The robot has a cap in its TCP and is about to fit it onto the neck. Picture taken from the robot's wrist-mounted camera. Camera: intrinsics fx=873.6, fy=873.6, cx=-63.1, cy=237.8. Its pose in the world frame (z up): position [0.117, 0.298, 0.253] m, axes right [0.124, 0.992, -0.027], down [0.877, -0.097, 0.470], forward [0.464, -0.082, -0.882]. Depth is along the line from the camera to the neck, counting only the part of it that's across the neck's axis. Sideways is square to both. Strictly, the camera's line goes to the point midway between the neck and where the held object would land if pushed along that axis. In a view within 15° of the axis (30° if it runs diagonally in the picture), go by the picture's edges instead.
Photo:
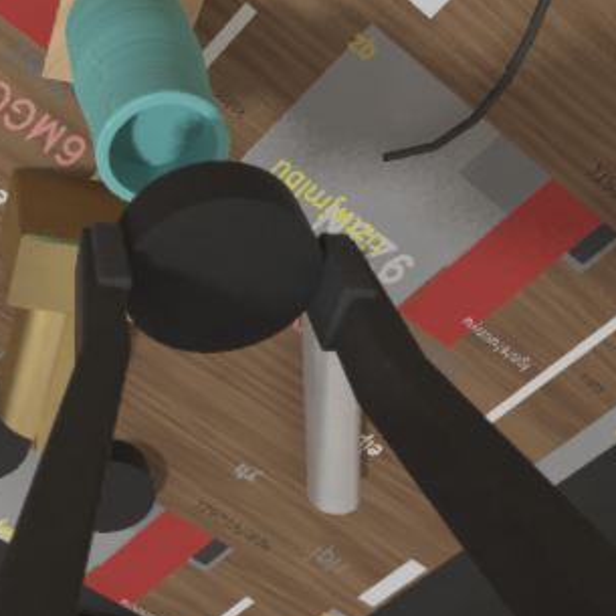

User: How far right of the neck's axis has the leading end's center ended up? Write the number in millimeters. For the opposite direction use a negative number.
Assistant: 2.8

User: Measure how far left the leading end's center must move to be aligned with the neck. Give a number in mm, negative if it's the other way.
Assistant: 2.8

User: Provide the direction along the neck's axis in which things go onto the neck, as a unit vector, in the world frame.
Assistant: [-0.13, 0.04, -0.99]

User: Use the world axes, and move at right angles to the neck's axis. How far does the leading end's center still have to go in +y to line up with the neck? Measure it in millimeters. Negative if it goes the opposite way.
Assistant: -3.2

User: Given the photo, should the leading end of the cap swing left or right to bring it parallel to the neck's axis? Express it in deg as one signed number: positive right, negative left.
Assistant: 0

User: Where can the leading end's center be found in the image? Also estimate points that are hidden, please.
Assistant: (206, 239)

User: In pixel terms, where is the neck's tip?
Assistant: (162, 152)

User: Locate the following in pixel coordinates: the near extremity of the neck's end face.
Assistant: (145, 100)

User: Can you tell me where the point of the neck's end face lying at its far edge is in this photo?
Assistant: (179, 201)

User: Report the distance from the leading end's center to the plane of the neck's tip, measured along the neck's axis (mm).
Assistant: 32.1

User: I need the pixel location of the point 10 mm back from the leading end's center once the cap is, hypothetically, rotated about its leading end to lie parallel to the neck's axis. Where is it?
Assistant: (217, 271)

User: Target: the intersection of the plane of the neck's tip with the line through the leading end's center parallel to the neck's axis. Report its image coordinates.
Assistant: (177, 154)
